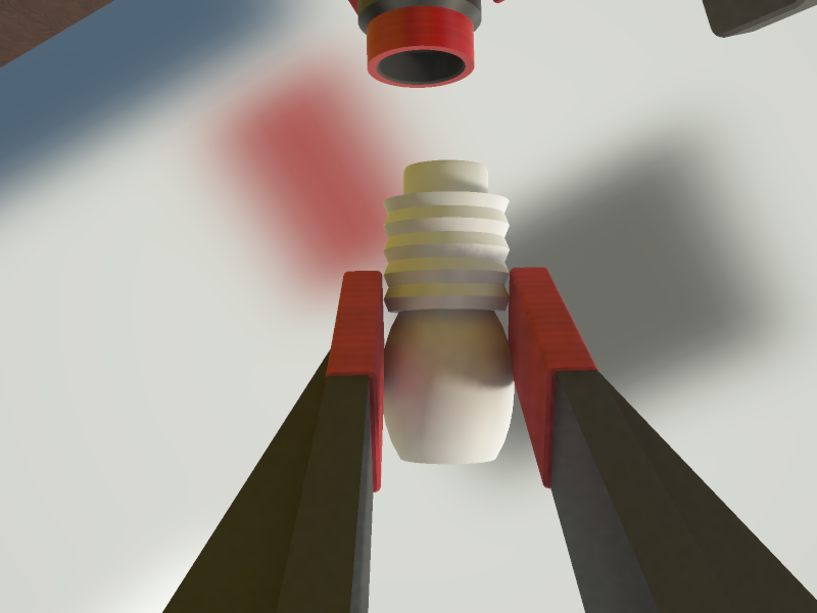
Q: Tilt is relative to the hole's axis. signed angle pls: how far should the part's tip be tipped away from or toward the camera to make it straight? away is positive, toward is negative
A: +4°
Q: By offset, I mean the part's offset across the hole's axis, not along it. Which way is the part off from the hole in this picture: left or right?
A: right
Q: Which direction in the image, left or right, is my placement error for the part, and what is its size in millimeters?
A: Right, 3.9 mm
